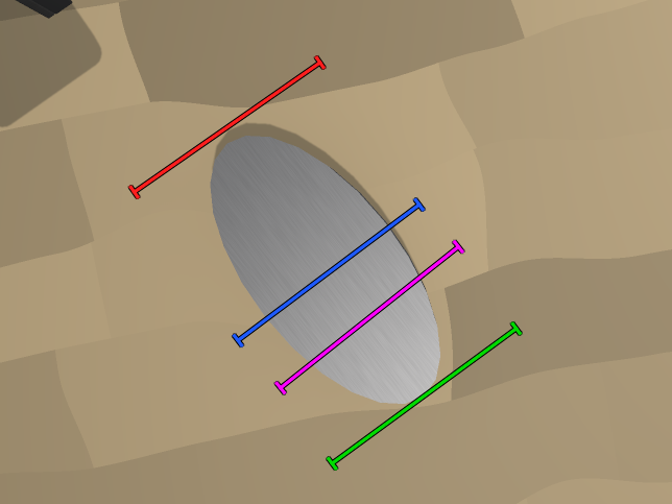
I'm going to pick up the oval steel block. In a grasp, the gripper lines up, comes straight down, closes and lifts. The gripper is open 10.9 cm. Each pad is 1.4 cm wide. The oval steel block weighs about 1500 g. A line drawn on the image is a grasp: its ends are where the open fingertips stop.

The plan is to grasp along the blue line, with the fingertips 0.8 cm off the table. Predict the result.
It's held firmly, and lifts cleanly.
